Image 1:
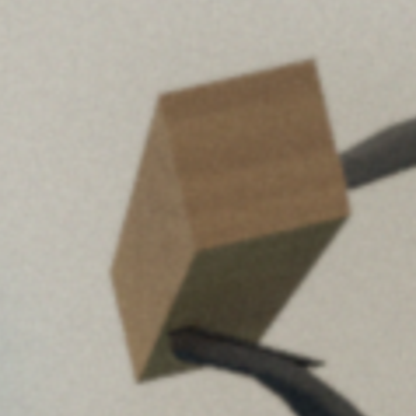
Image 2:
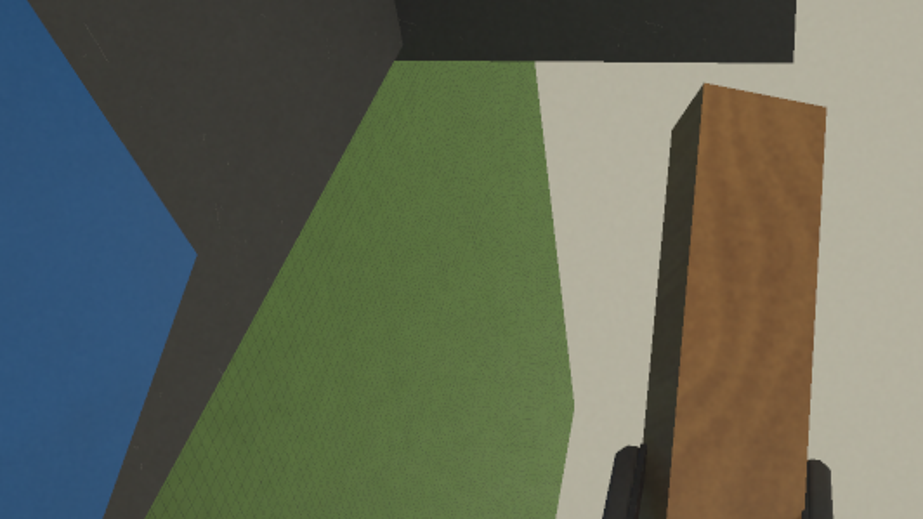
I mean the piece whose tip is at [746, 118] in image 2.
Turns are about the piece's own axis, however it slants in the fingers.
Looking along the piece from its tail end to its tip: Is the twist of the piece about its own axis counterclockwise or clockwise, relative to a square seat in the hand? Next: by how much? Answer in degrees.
clockwise, 16°
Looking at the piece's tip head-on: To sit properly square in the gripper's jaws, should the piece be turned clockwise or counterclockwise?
clockwise
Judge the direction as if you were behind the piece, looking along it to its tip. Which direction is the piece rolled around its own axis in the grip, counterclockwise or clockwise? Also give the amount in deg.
clockwise, 16°
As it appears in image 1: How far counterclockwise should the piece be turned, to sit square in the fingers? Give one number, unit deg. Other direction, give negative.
-16
